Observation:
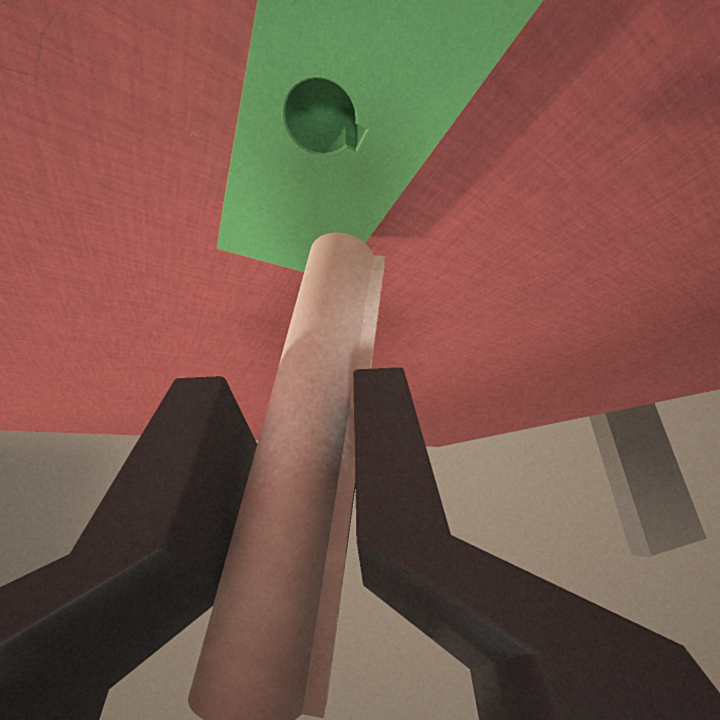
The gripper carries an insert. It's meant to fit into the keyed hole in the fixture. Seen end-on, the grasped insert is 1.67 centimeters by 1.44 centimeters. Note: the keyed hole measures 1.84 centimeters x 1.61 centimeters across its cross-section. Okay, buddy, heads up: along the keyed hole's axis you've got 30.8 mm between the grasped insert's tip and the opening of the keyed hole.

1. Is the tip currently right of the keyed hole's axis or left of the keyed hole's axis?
Right

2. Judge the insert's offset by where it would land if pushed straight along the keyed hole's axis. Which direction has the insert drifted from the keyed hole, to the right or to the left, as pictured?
It has drifted to the right.

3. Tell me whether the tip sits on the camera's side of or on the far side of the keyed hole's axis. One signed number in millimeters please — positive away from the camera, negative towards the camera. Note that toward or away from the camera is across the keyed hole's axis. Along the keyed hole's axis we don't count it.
10.0

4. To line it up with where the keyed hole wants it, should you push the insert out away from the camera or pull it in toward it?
Pull in

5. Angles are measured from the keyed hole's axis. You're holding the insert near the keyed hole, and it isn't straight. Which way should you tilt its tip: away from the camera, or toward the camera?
toward

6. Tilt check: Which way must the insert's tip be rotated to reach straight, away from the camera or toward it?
The tip must be rotated 4° toward the camera.

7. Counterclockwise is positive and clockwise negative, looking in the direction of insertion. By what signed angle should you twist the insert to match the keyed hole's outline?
-29°

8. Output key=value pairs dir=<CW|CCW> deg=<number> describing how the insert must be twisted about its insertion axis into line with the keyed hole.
dir=CW deg=29
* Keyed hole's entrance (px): (320, 120)
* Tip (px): (342, 258)
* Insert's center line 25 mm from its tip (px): (321, 356)
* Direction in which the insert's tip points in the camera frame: [0.13, -0.88, 0.45]
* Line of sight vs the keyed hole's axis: 32 deg
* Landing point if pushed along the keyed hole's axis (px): (339, 162)
